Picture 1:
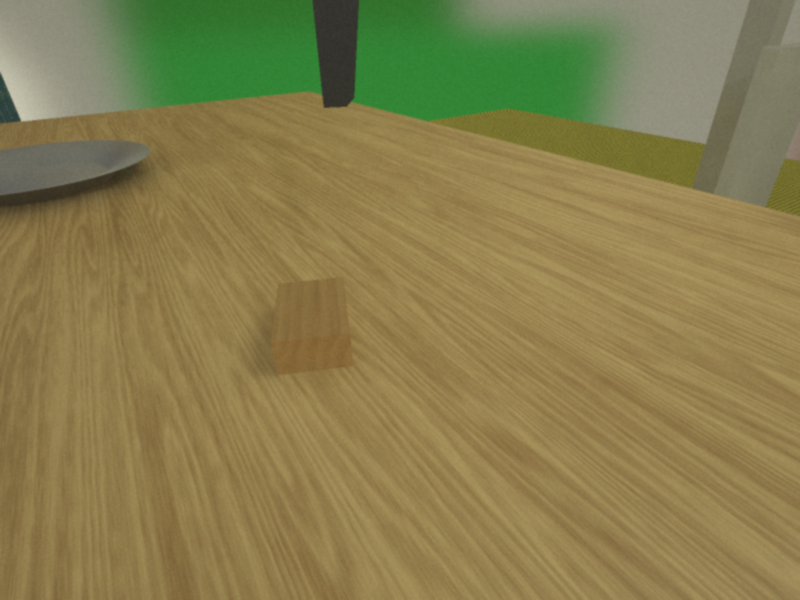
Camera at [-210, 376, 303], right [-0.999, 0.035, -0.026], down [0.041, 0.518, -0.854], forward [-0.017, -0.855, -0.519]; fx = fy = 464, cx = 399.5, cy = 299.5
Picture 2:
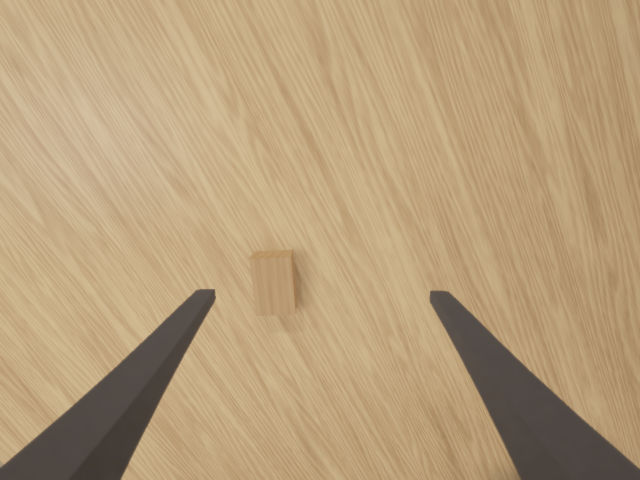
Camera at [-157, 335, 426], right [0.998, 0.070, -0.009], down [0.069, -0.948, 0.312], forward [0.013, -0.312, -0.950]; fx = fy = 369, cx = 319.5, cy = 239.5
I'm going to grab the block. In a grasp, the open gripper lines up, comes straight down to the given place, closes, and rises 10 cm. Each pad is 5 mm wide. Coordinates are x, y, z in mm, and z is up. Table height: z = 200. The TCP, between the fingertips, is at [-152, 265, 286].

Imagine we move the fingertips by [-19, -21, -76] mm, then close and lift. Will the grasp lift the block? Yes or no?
Yes

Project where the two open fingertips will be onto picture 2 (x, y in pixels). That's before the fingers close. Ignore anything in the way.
[218, 267] and [361, 268]

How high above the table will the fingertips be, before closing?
10 mm

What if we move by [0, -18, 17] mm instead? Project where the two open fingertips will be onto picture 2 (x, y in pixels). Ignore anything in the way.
[204, 355] and [433, 357]

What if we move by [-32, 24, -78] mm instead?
[197, 196] and [347, 196]
